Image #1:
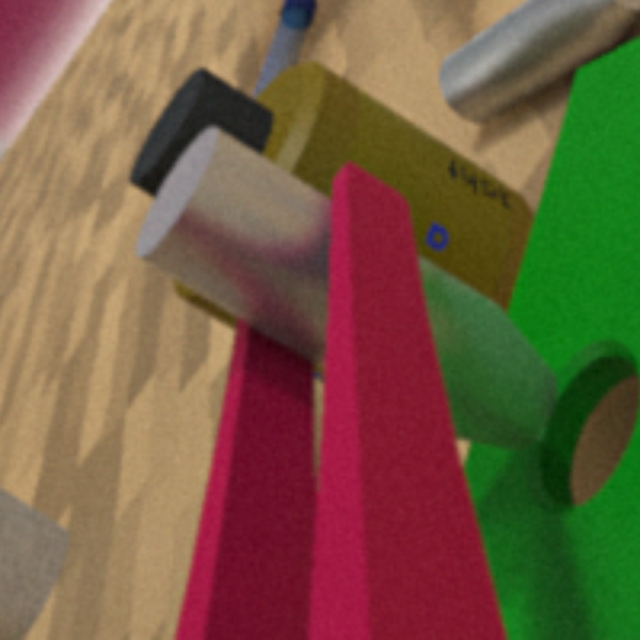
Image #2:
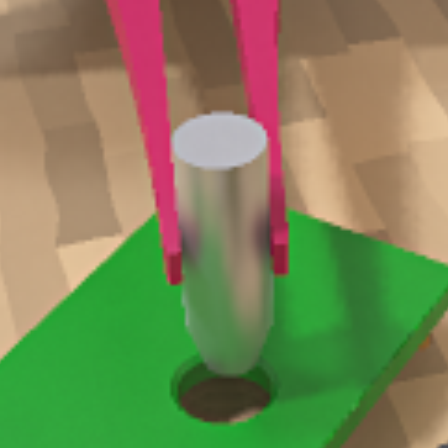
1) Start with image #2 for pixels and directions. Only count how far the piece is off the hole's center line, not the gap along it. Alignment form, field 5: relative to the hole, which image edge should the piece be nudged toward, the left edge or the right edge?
Left edge
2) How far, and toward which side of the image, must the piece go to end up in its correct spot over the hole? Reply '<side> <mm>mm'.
left 1mm
